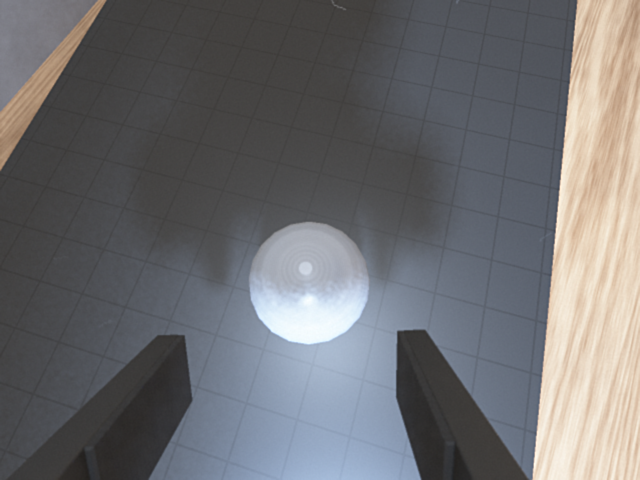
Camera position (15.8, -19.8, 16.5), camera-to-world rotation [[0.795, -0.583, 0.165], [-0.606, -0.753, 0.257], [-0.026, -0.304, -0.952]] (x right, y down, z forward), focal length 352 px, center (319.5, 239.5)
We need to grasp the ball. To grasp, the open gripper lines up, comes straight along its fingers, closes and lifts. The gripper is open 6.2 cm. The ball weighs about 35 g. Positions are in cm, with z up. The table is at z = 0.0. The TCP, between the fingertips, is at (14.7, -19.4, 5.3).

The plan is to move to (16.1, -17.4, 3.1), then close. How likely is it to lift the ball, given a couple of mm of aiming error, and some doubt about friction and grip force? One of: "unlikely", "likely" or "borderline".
borderline
